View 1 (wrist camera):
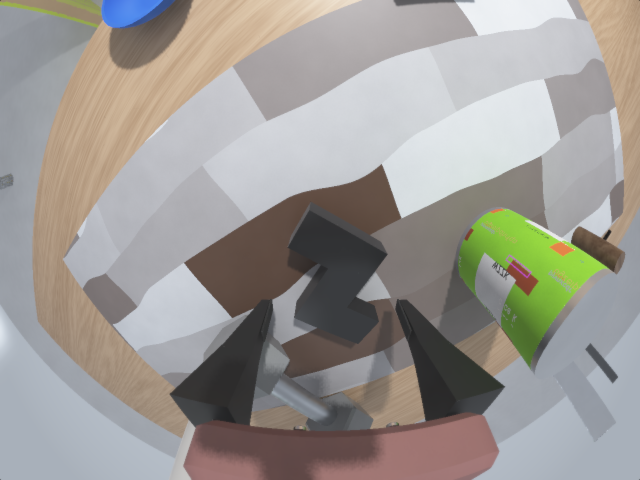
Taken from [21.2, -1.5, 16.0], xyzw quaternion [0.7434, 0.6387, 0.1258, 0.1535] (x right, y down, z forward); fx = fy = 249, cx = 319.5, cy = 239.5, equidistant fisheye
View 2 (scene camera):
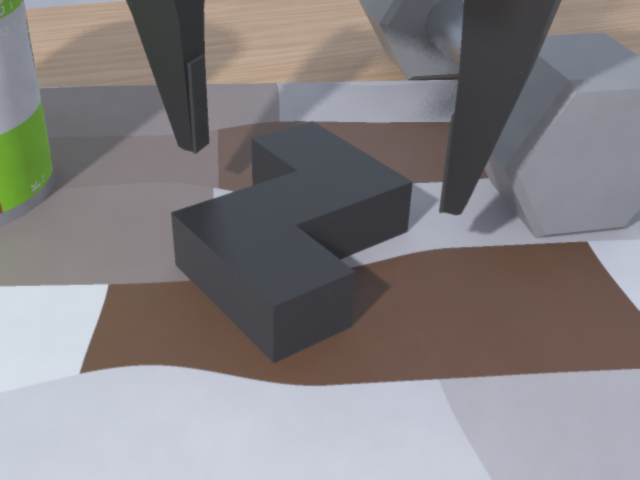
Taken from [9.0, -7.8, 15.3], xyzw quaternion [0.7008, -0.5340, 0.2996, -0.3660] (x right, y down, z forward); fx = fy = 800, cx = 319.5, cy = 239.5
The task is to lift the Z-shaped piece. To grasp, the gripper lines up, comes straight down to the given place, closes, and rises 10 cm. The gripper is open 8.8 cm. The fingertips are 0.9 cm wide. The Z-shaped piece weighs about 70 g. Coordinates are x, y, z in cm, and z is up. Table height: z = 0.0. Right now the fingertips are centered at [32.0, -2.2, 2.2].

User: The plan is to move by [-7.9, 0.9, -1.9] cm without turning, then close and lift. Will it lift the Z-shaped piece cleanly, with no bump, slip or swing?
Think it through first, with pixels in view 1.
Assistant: Open fingertips: [263, 185] and [398, 187]
Their height above the table: 0.3 cm
Way in: clear.
Between the pads: nothing. They close 0.7 cm to the side of it.
Answer: No

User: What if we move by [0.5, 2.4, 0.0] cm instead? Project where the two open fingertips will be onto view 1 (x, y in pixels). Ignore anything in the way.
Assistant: [307, 306] and [426, 303]
